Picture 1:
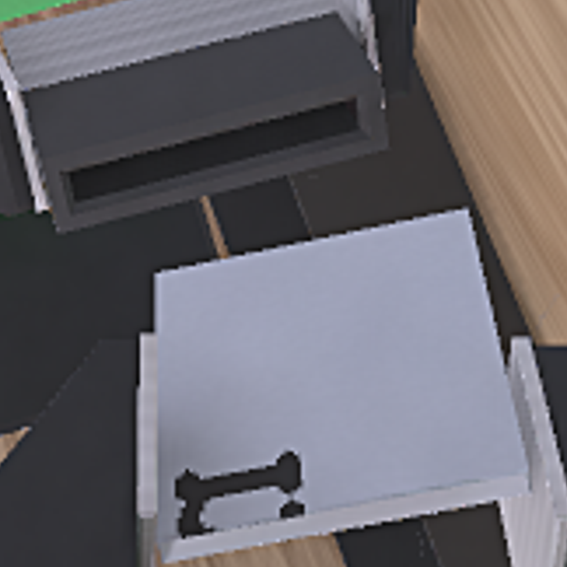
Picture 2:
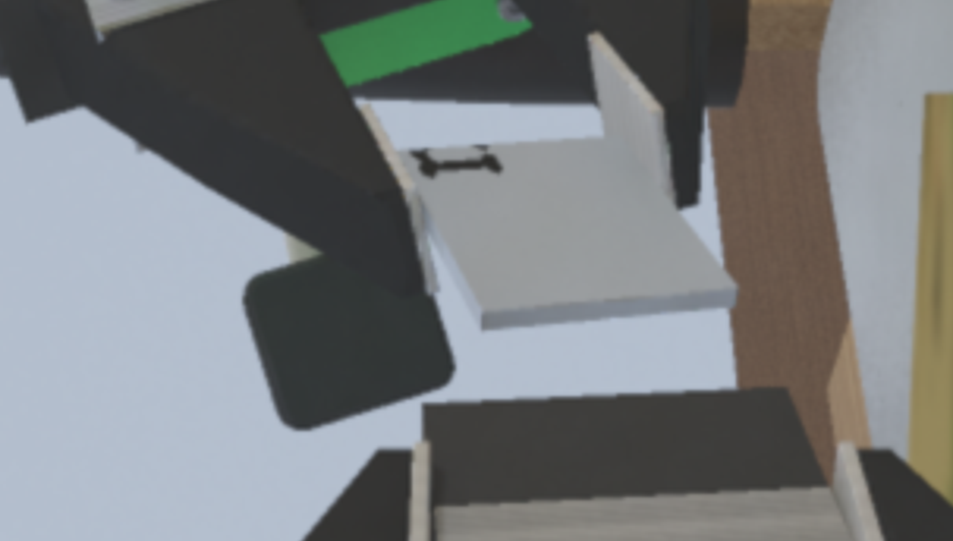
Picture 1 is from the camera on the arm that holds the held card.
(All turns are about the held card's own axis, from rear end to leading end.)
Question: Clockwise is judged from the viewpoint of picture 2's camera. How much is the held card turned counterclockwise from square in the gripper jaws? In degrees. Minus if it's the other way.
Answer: -15
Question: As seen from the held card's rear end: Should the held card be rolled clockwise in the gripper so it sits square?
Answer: yes
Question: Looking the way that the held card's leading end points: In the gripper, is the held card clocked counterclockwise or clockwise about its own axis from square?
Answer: counterclockwise
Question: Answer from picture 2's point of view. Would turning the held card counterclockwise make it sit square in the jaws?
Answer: yes
